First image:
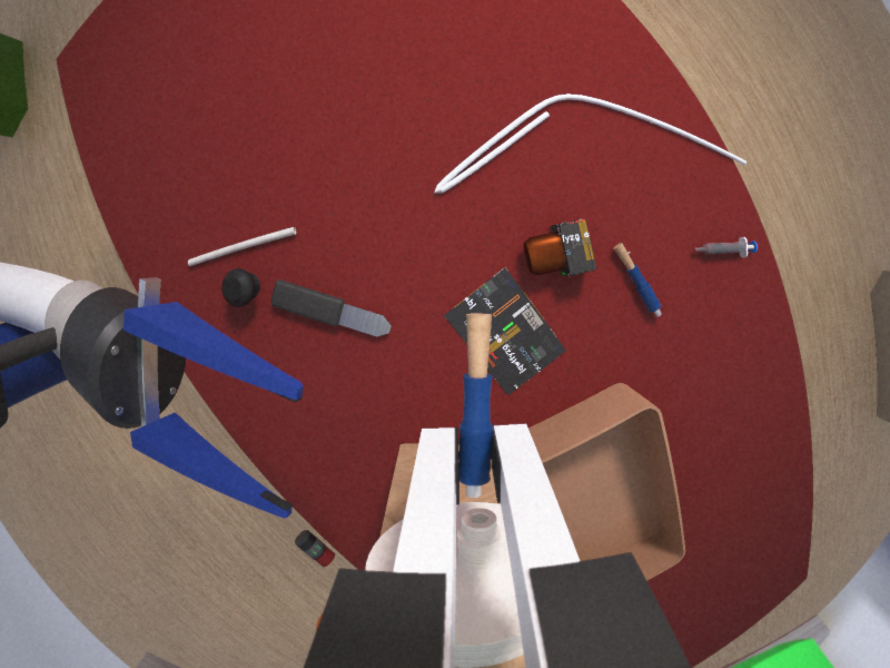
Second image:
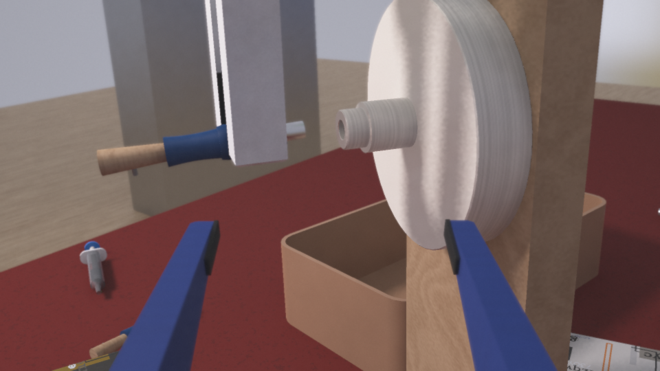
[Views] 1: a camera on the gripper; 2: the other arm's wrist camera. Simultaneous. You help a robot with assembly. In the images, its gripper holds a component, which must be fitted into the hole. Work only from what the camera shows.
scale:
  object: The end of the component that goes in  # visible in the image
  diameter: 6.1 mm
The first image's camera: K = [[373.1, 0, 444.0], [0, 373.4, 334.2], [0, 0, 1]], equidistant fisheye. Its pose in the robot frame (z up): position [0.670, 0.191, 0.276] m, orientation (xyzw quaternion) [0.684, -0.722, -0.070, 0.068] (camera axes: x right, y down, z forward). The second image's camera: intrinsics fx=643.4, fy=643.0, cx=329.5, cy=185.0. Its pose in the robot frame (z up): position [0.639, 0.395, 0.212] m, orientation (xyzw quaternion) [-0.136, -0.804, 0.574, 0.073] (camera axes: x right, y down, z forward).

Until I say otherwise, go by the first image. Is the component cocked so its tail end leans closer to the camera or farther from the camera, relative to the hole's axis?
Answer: Farther

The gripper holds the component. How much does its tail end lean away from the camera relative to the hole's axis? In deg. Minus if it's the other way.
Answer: 4

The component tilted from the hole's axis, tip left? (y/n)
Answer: Yes

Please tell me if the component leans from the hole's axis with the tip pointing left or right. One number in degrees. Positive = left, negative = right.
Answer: 3

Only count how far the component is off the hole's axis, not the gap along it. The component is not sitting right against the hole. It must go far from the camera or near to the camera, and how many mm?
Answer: Far from the camera, by 2.5 mm.

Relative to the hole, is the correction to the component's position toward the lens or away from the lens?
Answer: Away from the lens
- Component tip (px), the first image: [473, 493]
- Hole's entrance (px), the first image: [479, 517]
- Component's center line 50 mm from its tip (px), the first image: [477, 367]
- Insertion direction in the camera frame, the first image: [0.05, 0.98, 0.19]
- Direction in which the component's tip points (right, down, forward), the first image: [-0.01, 0.99, 0.13]
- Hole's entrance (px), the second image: [341, 129]
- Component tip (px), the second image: [303, 129]
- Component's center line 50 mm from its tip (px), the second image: [157, 153]
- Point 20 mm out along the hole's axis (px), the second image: [287, 136]
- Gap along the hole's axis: 14.4 mm
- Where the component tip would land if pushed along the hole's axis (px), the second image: [343, 124]
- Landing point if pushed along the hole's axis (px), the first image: [473, 521]
